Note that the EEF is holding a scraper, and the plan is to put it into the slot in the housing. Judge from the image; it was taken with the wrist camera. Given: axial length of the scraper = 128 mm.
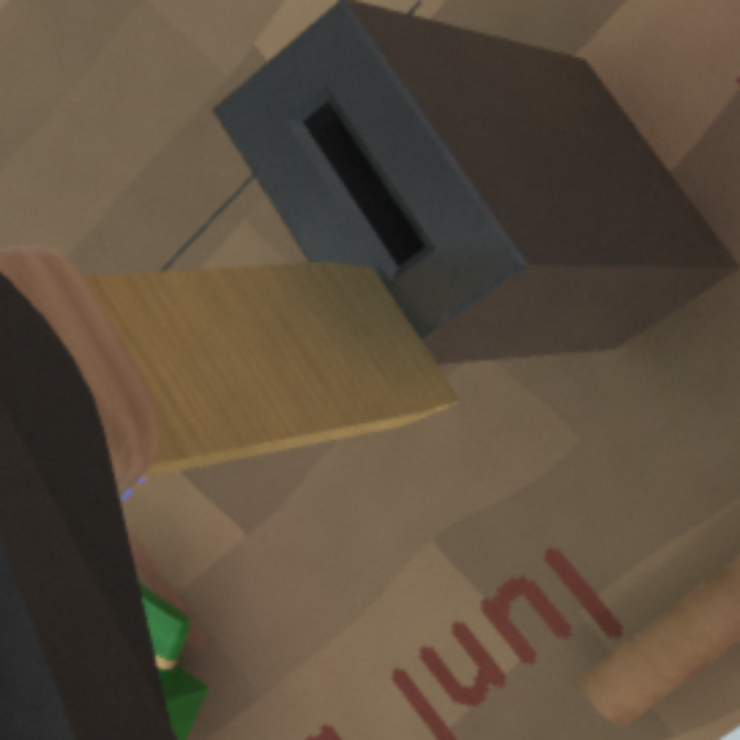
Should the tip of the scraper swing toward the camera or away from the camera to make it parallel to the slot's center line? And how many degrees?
3.0° away
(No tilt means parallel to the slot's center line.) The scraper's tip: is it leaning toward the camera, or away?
toward
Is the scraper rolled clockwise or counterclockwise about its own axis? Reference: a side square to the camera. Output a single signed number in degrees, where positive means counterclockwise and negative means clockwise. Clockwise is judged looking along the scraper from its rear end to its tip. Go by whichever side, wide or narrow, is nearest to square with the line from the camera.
27.2
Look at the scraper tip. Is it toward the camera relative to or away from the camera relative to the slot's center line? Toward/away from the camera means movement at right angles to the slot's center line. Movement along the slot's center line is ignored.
Toward
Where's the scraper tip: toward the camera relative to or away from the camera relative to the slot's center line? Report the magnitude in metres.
0.005 m toward
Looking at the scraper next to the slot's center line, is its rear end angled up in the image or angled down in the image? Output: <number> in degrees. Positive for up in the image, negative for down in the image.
-2.3
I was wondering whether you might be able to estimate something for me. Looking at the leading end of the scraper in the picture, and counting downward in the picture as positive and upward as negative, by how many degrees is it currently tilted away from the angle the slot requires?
-2.3°
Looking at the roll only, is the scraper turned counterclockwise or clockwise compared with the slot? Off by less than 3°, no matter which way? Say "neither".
neither
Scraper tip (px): [411, 336]
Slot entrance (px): [357, 182]
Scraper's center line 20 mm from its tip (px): [283, 352]
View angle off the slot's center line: 26.0°
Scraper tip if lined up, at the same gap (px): [354, 182]
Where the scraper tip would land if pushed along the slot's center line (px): [414, 335]
